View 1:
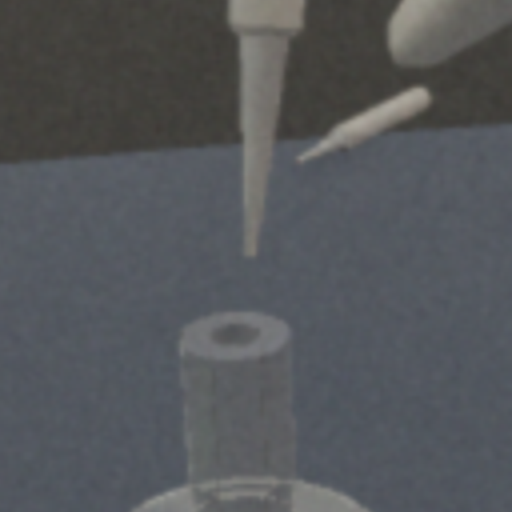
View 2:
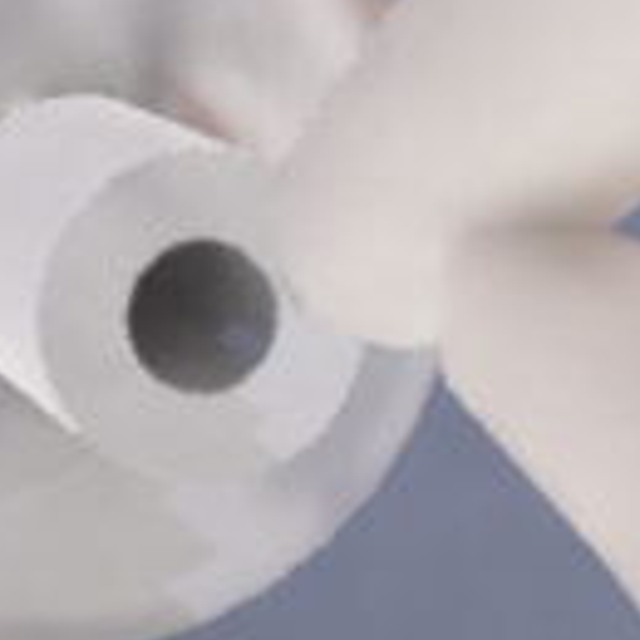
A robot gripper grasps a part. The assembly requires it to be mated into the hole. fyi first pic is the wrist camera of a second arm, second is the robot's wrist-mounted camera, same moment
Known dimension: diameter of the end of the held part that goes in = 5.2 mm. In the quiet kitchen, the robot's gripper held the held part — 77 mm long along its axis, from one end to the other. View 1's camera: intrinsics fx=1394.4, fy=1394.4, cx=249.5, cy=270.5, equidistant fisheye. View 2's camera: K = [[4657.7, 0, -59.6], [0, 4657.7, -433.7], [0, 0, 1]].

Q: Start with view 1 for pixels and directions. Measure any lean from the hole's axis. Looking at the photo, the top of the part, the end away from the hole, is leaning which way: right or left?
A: right
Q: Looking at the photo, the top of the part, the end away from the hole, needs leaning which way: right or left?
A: left
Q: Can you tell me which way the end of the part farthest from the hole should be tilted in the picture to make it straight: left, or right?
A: Left
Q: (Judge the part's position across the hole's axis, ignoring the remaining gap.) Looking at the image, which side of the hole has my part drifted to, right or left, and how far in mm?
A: Right, 2.1 mm
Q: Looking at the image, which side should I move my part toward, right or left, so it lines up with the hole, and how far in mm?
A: Left, 2.1 mm
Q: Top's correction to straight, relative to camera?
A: 14.0° toward the camera.
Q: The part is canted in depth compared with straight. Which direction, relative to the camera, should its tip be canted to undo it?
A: Away from the camera
